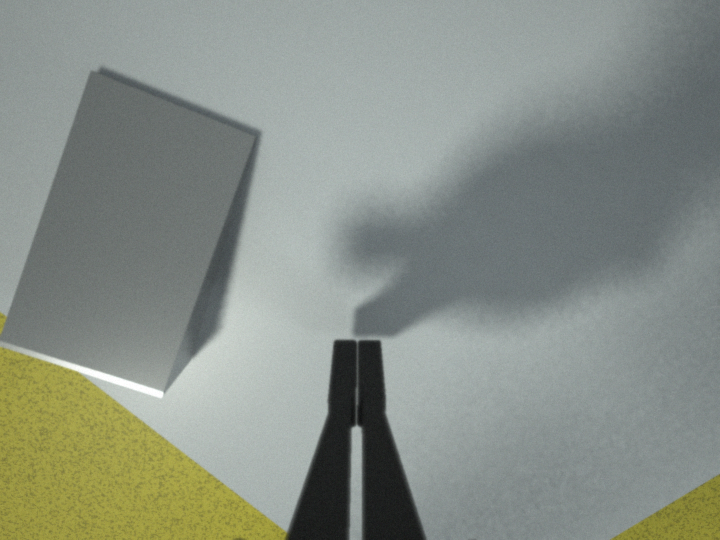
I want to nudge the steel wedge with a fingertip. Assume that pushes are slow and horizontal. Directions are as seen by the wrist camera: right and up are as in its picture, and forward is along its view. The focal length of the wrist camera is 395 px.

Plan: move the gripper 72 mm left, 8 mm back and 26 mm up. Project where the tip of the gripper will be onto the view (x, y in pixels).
(136, 278)

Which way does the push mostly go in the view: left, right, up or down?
left

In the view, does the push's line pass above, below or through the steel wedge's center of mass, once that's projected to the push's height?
Through it

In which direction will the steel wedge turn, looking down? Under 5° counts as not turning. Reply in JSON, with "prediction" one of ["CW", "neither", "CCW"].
{"prediction": "neither"}

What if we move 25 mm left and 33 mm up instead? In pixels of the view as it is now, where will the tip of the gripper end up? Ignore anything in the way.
(285, 256)

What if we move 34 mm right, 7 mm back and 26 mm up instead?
(462, 276)
